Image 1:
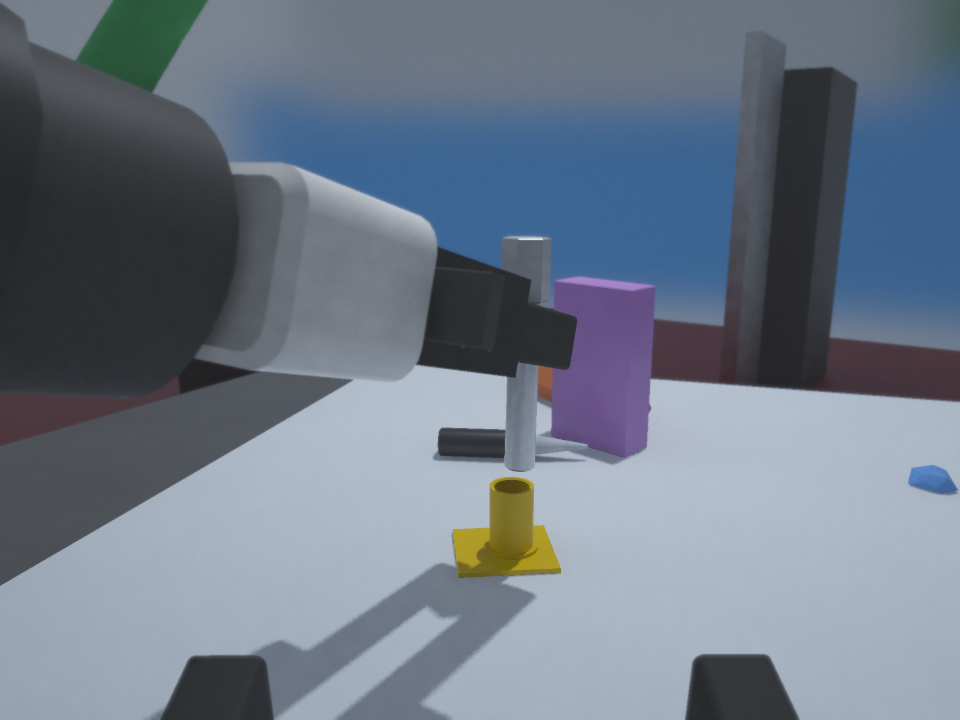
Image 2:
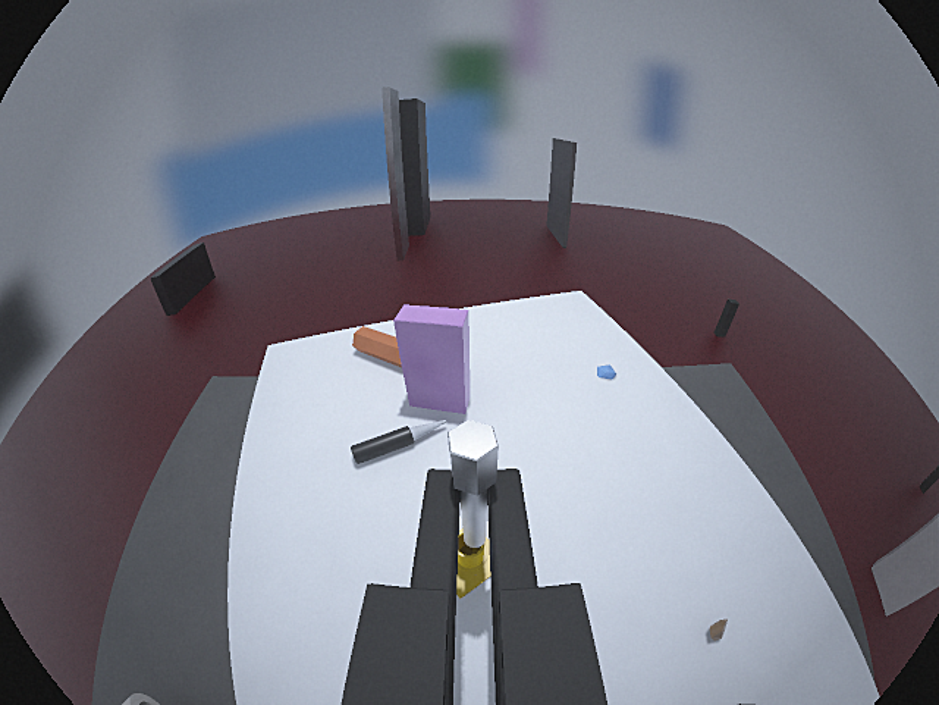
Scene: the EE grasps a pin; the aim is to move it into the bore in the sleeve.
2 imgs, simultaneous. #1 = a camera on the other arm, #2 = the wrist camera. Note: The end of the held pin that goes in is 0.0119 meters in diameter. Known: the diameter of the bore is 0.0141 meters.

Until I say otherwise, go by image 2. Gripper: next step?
Swing the pin's top 3° to the near side, pivoting on its tip. Move the pin 3.4 mm left. Then slide it straight in.
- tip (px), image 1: (519, 467)
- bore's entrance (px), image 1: (511, 485)
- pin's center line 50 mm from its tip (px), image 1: (523, 342)
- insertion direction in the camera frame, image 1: [0.00, 0.97, 0.24]
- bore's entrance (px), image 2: (468, 543)
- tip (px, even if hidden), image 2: (474, 538)
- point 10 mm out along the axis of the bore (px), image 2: (468, 537)
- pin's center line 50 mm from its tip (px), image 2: (473, 495)
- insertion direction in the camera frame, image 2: [0.01, 0.78, 0.62]
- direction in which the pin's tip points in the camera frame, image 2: [0.01, 0.81, 0.58]
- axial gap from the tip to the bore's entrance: 8.2 mm
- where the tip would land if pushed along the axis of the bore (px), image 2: (474, 543)
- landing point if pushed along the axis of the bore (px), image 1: (519, 487)

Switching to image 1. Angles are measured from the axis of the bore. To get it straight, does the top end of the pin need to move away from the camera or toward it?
Toward

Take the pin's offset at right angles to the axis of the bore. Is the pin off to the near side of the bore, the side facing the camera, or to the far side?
near

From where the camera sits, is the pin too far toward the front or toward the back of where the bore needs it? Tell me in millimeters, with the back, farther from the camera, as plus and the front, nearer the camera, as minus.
-1.6 mm
